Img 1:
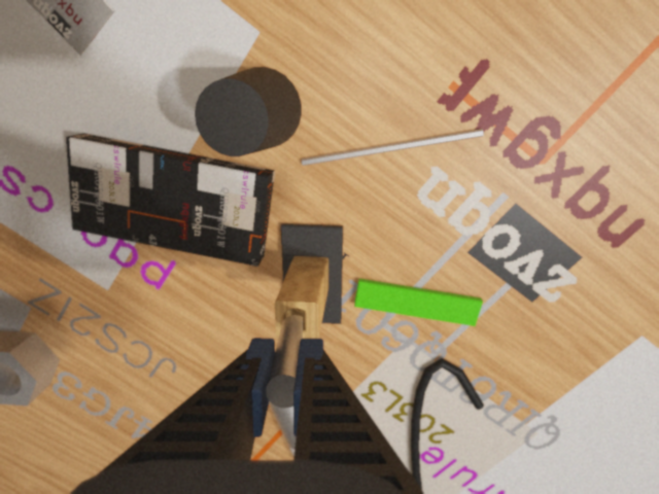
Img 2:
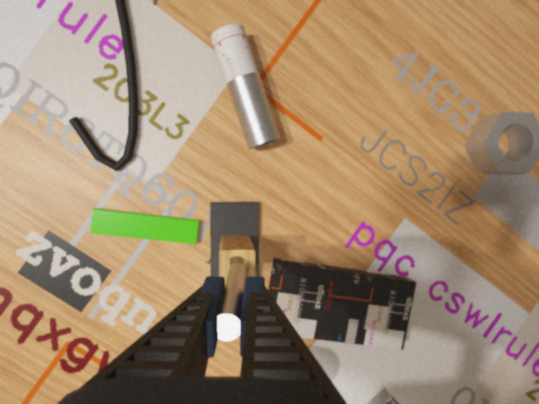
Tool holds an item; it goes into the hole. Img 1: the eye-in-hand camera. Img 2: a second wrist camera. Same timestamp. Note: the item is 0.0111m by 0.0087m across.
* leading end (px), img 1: (295, 328)
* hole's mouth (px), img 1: (296, 321)
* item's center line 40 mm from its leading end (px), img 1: (286, 380)
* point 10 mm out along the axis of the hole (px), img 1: (292, 334)
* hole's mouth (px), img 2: (237, 267)
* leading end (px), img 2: (236, 273)
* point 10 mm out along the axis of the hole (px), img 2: (237, 272)
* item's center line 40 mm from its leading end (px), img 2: (228, 318)
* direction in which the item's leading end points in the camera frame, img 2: [-0.01, -0.23, 0.97]
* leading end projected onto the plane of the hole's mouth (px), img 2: (236, 269)
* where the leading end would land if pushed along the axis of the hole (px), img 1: (297, 318)

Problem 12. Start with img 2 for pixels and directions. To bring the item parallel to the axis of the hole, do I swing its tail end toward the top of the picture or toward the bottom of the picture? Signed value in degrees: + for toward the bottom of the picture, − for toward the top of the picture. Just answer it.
-9

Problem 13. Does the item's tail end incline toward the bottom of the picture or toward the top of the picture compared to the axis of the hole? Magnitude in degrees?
down, 9 degrees

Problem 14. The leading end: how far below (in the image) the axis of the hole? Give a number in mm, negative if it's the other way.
+1.2

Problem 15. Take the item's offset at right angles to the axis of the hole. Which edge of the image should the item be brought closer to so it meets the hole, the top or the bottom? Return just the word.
top

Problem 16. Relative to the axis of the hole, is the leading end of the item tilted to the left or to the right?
right

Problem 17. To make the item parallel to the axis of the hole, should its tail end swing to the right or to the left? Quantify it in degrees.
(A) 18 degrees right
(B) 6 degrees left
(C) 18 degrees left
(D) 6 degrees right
D
